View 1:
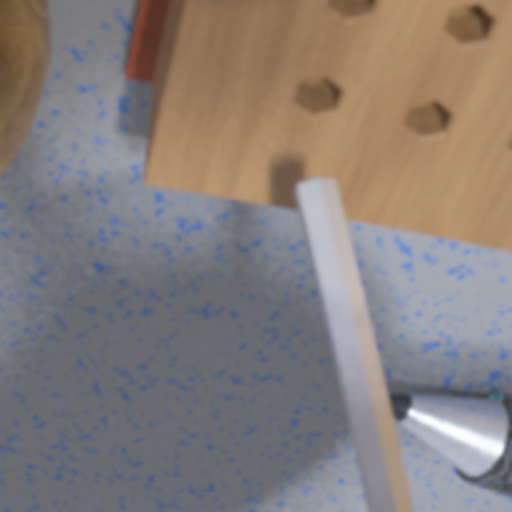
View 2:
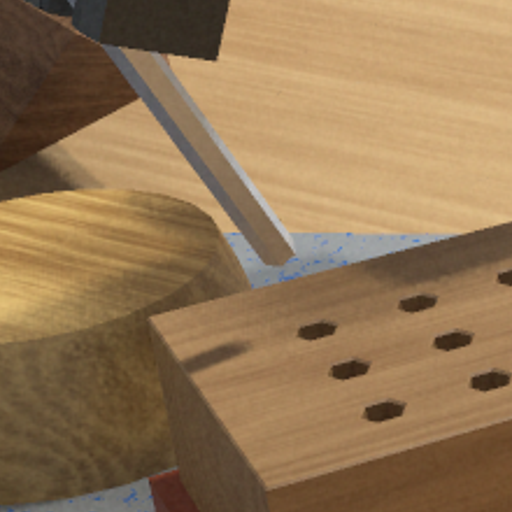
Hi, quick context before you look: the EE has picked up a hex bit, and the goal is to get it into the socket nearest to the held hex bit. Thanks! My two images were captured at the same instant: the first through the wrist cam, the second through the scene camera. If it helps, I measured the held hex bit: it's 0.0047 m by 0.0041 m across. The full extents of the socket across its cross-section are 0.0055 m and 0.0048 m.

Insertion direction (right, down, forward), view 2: [0.08, 0.87, 0.49]
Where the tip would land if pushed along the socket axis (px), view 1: (311, 116)
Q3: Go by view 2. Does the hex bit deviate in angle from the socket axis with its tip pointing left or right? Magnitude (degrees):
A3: Right, 18 deg
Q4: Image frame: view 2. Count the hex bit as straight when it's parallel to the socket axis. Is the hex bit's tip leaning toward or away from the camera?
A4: It's leaning away from the camera.
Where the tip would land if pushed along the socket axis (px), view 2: (294, 334)
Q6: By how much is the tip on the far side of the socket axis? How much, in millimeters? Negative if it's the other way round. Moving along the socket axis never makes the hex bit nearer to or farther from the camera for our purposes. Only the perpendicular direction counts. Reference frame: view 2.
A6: -1
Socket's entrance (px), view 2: (315, 329)
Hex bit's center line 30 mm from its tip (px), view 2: (169, 102)
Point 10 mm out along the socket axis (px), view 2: (303, 257)
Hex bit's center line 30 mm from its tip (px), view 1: (379, 461)
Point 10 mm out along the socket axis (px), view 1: (321, 156)
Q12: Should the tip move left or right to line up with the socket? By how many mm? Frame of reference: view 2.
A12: Right, 3 mm
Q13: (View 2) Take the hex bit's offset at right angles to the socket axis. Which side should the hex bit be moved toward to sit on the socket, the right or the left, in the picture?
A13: right
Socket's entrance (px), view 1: (318, 98)
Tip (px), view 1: (313, 183)
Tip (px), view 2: (280, 253)
